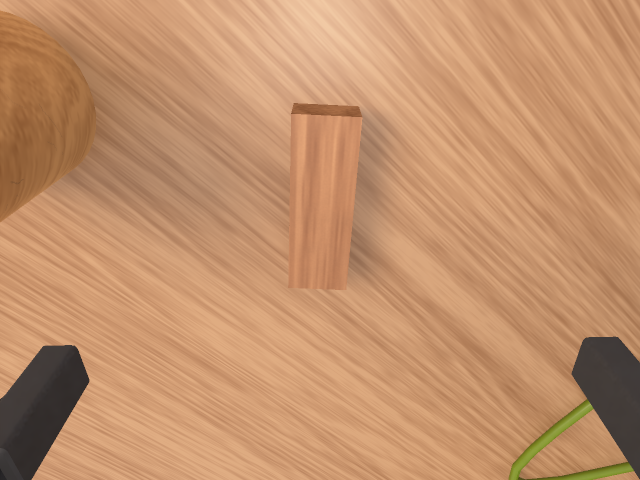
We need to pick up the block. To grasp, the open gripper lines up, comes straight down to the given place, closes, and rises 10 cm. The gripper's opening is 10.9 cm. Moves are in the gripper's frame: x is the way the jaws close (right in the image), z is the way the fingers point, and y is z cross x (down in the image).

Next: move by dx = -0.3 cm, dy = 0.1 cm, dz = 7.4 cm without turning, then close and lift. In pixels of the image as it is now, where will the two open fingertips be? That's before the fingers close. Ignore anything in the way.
[169, 218] and [466, 212]

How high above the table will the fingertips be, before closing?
1.7 cm

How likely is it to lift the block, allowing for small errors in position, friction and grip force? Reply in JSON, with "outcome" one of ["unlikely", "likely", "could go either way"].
{"outcome": "could go either way"}

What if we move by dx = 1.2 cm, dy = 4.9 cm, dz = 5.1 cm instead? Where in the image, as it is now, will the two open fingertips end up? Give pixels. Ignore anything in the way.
[214, 361] and [506, 357]
